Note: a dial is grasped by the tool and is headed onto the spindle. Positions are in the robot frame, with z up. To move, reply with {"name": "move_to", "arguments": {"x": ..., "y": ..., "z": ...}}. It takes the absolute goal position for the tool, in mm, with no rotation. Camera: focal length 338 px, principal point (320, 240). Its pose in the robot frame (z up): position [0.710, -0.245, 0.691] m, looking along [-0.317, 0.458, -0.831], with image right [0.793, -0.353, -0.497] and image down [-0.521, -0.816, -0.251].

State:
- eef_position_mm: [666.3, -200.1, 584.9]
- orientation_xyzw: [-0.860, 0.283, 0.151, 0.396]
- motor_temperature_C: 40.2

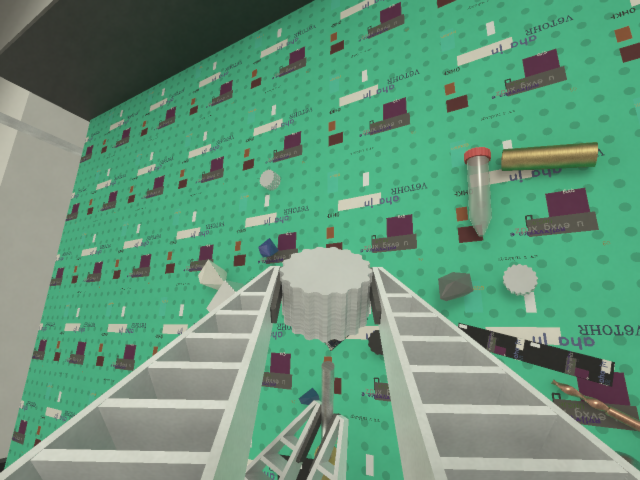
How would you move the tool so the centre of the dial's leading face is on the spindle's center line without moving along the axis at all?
{"name": "move_to", "arguments": {"x": 667.2, "y": -200.2, "z": 584.1}}
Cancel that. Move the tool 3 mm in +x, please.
{"name": "move_to", "arguments": {"x": 669.3, "y": -200.1, "z": 584.9}}
